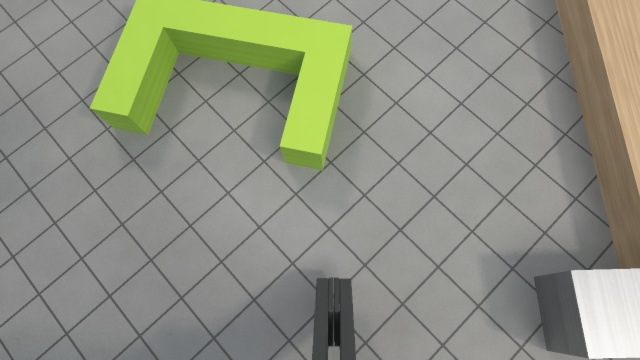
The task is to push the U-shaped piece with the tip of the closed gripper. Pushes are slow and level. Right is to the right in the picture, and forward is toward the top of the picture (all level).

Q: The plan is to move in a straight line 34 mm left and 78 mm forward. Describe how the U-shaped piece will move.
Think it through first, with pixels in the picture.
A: The push goes from [333, 294] to [258, 120].
In the picture, it goes mostly up.
The center of mass is at [234, 63].
The push's line passes through the center of mass.
Pushing up, through the center of mass, slides it with almost no turn.
Answer: It slides along with almost no turn.
